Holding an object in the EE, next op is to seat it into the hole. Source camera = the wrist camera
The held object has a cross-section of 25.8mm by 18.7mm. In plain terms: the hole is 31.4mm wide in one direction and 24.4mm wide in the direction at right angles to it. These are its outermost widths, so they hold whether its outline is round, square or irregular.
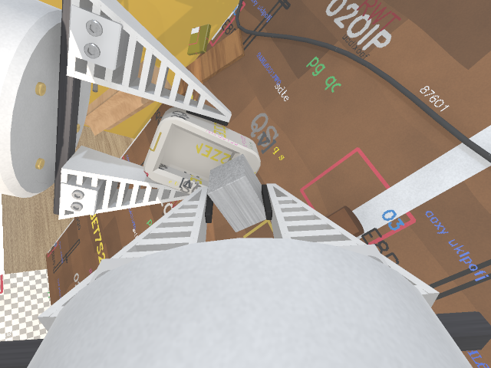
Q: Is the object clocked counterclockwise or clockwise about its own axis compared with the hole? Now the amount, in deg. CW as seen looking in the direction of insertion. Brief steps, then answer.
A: Across its leading end, its midline runs from (223, 188) to (254, 173)
Matched to the hole, that would run from (230, 194) to (247, 166)
So it's rolled about 34° clockwise
=> 34 deg clockwise

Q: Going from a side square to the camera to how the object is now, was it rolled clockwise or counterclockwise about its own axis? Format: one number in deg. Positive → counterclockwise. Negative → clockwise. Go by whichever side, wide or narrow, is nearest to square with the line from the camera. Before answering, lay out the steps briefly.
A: Across its leading end, its midline runs from (223, 188) to (254, 173)
Square to the camera, that would run from (220, 182) to (256, 180)
So it's rolled about 26° counterclockwise
=> 26

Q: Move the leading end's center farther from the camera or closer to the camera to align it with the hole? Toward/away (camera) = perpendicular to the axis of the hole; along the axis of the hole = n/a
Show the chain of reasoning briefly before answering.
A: Leading end at (238, 181), hole at (196, 162)
Gap along the axis ≈ 2.6 mm
Pushed straight in, it lands at (238, 178)
Its miss has a component of 16.2 px farther from the camera
Scale that way ≈ 1.68 px/mm
Offset = 16.2 / 1.68 = 9.6 mm
=> closer

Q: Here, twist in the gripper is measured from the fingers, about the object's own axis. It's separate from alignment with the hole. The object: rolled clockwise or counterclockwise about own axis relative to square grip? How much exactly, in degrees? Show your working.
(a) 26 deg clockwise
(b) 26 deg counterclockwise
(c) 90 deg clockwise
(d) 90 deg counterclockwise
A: Across its leading end, its midline runs from (223, 188) to (254, 173)
Square in the fingers, that would run from (220, 182) to (256, 180)
So it's rolled about 26° counterclockwise
=> b

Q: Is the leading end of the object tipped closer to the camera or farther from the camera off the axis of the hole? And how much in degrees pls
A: 1 deg farther
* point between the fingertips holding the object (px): (237, 189)
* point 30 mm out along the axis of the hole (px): (191, 197)
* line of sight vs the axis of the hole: 29 deg
